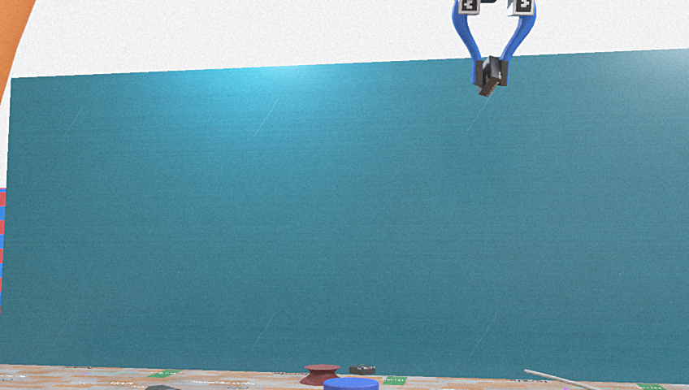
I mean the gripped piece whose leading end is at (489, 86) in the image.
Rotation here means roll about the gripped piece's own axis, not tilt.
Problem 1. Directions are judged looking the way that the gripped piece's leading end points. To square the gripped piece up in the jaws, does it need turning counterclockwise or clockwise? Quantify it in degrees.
clockwise, 20°
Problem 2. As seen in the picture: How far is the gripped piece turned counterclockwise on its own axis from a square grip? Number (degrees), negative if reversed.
-20
